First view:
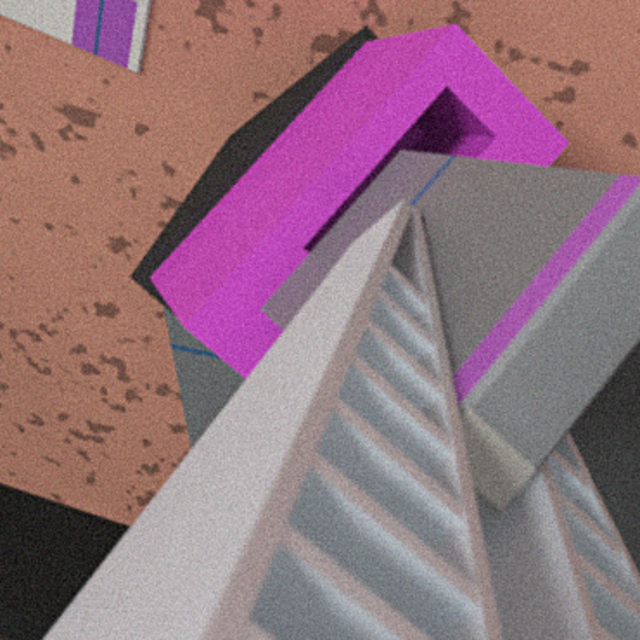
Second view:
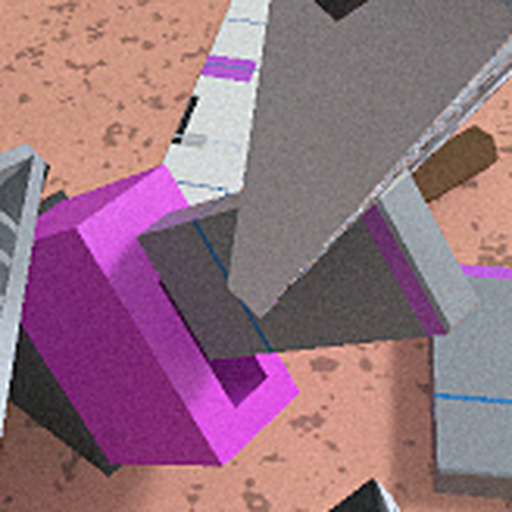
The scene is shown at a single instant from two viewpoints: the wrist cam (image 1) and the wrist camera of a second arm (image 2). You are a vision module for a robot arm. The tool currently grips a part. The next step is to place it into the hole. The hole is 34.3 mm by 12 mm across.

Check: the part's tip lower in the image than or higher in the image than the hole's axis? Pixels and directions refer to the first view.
Lower

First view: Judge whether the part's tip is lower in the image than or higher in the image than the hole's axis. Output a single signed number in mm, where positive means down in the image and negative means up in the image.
11.1

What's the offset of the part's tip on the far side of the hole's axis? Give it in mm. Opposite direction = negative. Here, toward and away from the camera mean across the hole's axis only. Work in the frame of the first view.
-4.7

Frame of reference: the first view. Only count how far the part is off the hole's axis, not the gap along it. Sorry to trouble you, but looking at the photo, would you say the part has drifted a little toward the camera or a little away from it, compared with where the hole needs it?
toward
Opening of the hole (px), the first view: (402, 190)
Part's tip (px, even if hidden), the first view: (354, 249)
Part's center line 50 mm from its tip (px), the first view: (476, 302)
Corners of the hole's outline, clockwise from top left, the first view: (446, 85), (496, 136), (357, 297), (302, 247)
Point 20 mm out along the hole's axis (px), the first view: (447, 200)
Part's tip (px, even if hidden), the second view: (186, 286)
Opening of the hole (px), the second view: (214, 330)
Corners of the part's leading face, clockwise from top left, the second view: (137, 238), (165, 217), (234, 333), (208, 355)
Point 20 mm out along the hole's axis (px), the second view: (267, 323)
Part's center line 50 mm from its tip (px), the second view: (332, 257)
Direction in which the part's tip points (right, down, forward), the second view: [-0.56, 0.14, 0.81]
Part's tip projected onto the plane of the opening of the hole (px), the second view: (186, 286)
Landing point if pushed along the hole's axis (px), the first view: (353, 249)
